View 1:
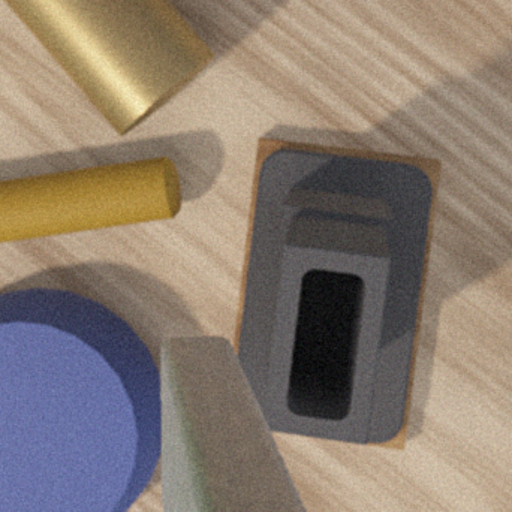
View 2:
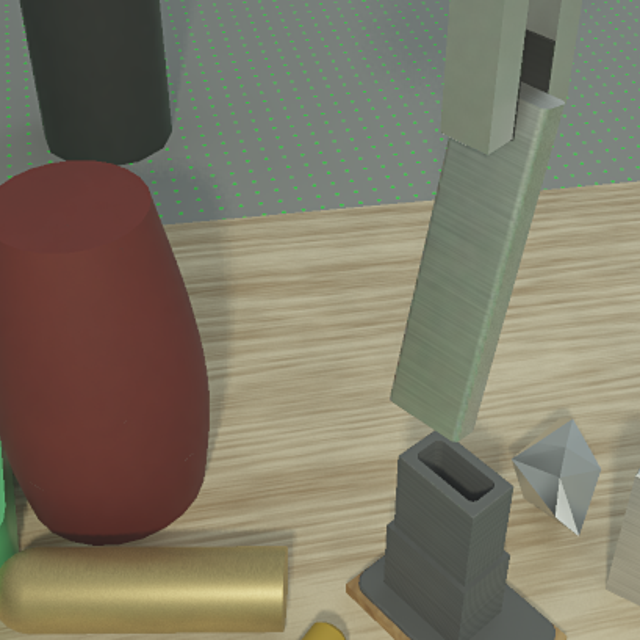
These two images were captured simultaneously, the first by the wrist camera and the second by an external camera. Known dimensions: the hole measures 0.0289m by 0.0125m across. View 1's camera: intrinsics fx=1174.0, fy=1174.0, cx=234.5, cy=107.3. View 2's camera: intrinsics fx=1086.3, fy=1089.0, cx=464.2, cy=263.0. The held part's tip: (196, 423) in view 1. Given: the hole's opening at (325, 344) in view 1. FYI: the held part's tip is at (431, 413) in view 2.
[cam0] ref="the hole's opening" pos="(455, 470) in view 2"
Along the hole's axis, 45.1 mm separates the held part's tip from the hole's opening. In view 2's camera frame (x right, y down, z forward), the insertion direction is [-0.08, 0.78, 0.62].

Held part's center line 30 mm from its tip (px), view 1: (217, 499)
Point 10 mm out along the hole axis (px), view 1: (325, 358)
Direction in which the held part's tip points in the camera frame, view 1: [-0.12, -0.06, 0.99]
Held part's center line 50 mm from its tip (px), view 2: (465, 278)
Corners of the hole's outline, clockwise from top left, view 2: (414, 455), (439, 438), (497, 485), (472, 504)
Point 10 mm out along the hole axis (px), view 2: (457, 451)
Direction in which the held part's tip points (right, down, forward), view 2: [-0.21, 0.85, 0.48]
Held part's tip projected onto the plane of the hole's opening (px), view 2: (423, 506)
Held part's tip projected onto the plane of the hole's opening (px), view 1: (224, 350)
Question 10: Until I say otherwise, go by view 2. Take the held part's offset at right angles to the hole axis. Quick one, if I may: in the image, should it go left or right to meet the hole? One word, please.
right
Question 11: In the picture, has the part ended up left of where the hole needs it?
Yes
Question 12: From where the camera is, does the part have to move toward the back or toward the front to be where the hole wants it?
back
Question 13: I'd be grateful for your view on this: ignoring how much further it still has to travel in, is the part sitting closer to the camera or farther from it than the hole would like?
closer
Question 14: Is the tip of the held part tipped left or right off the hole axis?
Left
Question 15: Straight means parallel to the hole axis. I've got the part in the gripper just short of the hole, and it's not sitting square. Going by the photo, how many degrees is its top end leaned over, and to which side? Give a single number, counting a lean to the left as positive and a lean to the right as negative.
-7°
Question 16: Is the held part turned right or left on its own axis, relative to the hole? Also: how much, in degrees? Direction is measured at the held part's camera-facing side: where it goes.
Right, 7°
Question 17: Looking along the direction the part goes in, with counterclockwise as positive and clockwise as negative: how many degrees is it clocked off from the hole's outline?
7°
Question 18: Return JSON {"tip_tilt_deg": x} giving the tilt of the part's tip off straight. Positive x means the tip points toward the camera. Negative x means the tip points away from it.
{"tip_tilt_deg": 9}
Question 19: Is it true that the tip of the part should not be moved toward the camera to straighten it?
Yes
